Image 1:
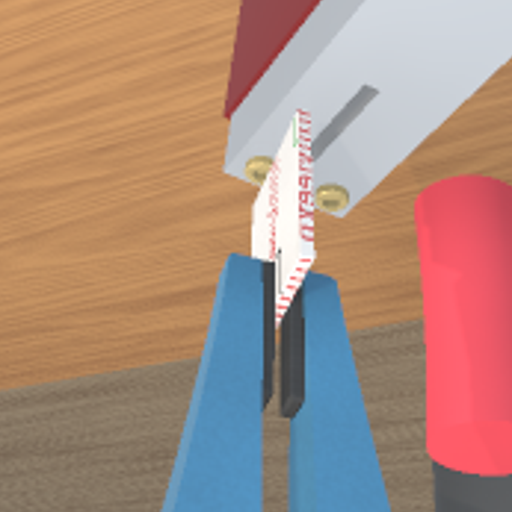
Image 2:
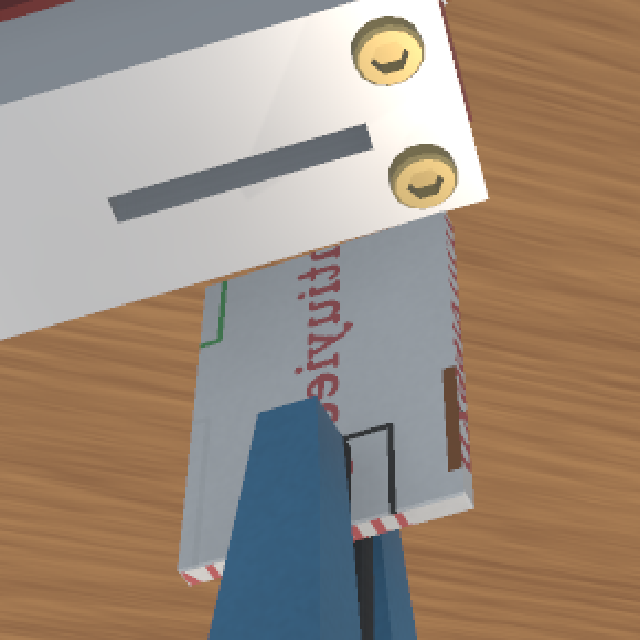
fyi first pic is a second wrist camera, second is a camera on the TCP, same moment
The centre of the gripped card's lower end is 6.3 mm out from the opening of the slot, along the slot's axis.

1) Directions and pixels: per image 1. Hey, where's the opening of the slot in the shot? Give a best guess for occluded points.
[334, 129]
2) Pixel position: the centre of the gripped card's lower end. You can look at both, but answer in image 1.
[280, 160]
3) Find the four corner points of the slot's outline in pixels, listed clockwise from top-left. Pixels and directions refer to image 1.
[364, 84], [380, 91], [306, 169], [292, 164]
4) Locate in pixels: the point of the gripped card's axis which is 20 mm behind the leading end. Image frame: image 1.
[279, 247]
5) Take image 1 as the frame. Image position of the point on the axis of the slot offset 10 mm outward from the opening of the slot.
[332, 174]
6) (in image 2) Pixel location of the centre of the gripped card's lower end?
[327, 255]
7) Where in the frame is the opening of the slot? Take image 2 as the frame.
[240, 173]
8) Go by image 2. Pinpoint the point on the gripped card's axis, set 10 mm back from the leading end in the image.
[326, 334]
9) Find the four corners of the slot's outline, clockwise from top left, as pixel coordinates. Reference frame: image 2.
[107, 198], [365, 123], [373, 148], [117, 223]
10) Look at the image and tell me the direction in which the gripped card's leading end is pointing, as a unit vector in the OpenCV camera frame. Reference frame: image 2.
[0.02, -0.57, 0.82]
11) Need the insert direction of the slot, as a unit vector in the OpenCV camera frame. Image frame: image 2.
[-0.13, -0.52, 0.84]
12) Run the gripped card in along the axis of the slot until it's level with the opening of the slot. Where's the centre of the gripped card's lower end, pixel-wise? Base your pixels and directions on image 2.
[318, 213]
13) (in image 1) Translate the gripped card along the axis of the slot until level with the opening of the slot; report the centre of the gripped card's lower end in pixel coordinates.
[282, 132]
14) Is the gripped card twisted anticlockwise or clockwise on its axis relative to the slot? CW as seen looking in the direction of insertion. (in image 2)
Anticlockwise
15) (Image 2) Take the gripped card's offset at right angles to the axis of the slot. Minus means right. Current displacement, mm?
-7 mm
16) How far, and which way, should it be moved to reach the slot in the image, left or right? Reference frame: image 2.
7 mm left
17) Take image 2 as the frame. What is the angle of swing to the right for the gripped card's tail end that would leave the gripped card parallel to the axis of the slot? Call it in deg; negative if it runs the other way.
9
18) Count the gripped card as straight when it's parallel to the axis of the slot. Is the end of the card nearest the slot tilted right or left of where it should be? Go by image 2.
right
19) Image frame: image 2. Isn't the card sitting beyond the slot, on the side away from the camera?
Yes
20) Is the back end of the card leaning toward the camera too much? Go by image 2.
No
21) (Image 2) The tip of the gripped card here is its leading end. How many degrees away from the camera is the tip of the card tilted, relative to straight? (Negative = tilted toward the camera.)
-2°
